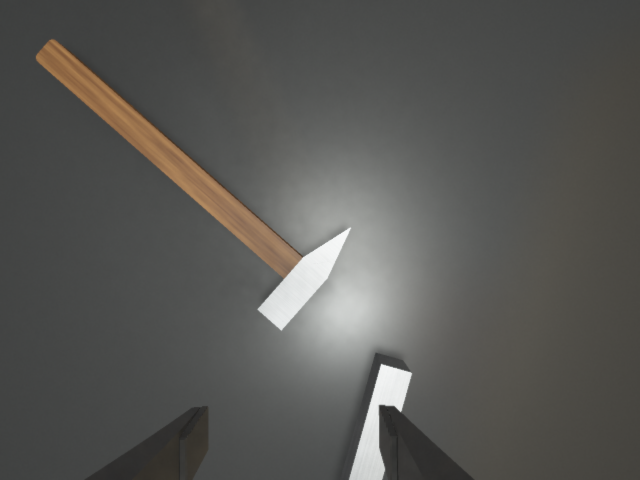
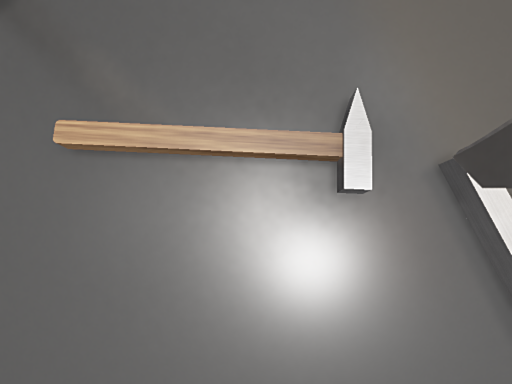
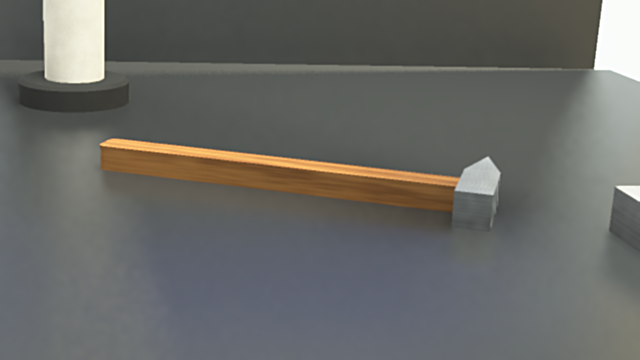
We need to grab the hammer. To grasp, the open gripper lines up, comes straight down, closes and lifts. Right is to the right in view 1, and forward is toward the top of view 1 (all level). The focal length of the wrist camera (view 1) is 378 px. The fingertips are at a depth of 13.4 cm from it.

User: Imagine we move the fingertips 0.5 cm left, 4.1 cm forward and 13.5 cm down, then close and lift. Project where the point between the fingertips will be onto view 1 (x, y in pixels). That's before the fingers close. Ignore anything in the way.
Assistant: (299, 273)

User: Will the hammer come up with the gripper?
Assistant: Yes

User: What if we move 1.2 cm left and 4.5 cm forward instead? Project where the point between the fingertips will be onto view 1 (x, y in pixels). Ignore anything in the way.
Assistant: (259, 298)

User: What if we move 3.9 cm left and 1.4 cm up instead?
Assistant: (169, 447)

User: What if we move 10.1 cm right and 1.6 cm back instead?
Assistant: (581, 471)

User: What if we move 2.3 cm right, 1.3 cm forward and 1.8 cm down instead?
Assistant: (353, 371)
